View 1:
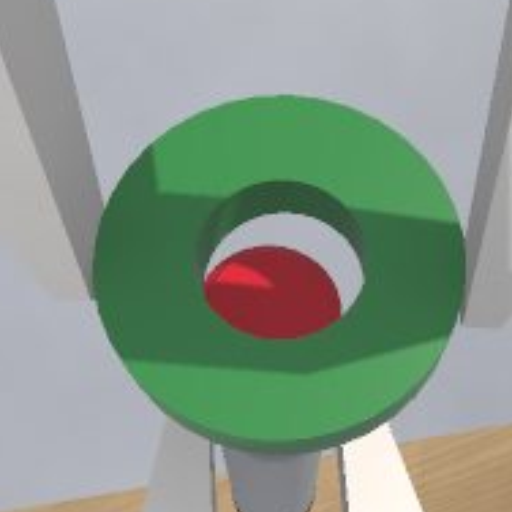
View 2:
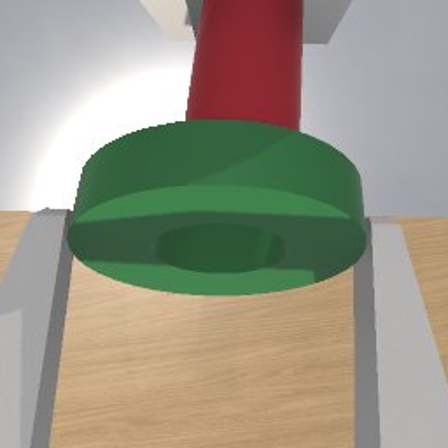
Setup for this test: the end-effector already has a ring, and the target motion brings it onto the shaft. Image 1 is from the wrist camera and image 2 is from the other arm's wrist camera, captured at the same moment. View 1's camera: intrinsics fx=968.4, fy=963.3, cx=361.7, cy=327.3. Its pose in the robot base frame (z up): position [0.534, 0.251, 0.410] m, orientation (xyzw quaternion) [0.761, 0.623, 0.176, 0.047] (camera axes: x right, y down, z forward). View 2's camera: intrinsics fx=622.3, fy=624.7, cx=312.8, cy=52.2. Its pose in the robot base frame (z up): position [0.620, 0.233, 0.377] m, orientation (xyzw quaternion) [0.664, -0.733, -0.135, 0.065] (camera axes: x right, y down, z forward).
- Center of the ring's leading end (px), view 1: (284, 285)
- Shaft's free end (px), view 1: (268, 306)
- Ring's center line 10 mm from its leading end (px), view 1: (281, 258)
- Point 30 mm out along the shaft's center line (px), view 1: (266, 209)
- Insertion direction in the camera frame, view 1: [-0.08, 0.35, 0.93]
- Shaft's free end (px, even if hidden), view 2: (240, 155)
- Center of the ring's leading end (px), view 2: (224, 191)
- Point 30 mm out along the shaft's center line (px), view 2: (223, 339)
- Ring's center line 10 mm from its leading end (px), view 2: (221, 248)
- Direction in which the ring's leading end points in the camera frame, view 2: [-0.03, -0.79, 0.61]
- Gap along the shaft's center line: 7 mm
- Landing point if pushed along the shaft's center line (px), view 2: (227, 156)
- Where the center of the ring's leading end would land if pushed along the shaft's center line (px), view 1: (283, 303)

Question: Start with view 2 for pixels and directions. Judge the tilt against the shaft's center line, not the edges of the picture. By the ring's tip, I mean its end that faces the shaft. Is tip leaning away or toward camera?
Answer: away

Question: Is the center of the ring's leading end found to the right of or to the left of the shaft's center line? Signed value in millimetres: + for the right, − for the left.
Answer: -2

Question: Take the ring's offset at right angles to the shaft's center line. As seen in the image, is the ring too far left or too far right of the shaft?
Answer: Too far left

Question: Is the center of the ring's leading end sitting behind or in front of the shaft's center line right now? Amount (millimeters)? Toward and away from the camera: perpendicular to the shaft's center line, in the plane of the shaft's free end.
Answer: Behind, 1 mm

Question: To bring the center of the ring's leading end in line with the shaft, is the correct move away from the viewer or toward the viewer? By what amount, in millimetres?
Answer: Toward, 1 mm
